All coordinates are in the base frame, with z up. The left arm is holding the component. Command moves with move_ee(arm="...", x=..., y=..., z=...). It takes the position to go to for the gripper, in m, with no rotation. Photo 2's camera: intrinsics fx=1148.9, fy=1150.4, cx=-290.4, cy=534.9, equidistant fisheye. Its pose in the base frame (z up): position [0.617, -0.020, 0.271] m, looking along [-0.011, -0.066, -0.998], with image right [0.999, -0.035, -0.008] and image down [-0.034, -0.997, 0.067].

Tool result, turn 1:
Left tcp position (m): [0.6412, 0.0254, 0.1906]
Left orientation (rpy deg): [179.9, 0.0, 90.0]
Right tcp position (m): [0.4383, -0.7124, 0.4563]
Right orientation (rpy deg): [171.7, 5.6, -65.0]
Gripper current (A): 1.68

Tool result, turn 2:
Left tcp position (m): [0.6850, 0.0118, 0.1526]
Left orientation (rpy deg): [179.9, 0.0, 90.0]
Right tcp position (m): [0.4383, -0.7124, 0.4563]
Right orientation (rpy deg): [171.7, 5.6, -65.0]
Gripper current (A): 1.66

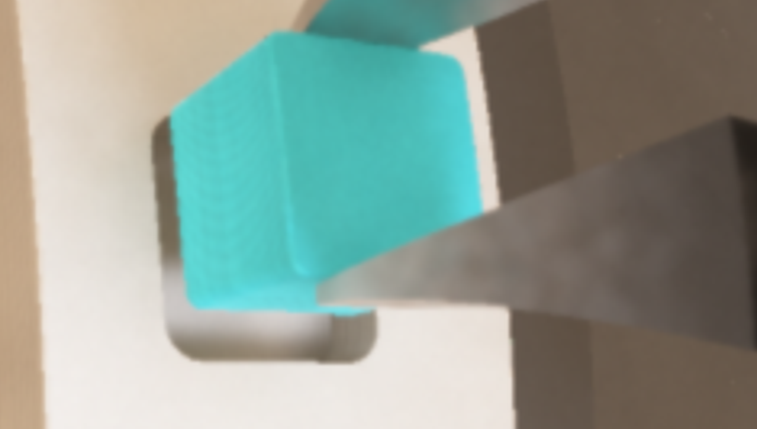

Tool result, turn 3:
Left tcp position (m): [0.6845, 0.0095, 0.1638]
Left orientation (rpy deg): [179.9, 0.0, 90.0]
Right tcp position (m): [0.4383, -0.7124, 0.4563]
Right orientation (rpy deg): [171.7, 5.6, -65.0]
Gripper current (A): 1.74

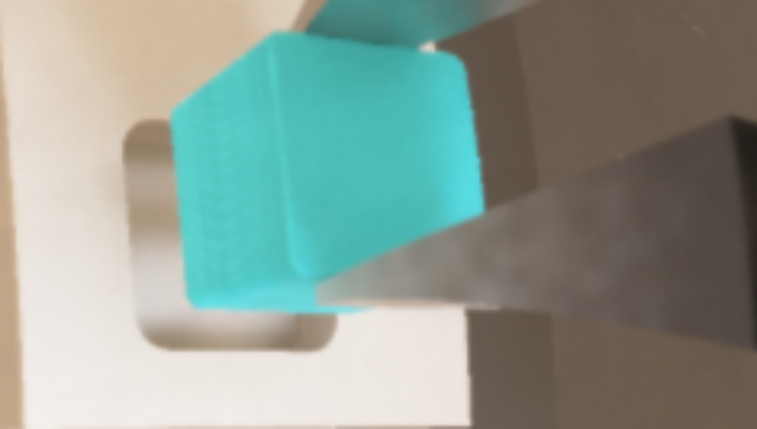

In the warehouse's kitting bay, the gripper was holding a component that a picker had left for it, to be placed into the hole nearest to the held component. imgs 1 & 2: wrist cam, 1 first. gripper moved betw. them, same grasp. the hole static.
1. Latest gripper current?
1.74 A
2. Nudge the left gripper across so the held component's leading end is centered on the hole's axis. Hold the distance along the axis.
move_ee(arm="left", x=0.6860, y=0.0087, z=0.1638)
